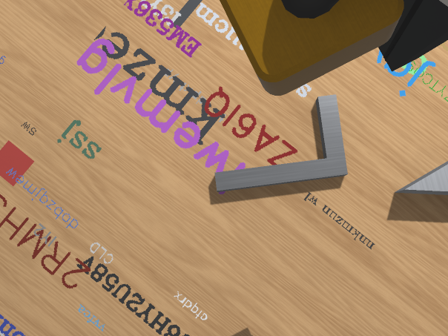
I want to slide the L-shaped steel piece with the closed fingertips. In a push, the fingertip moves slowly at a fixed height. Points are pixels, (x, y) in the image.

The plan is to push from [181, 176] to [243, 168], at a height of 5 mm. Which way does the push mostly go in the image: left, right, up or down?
right

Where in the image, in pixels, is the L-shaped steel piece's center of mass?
[296, 159]

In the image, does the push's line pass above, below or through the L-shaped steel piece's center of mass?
Through it

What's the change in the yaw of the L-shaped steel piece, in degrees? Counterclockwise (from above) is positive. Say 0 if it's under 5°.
0
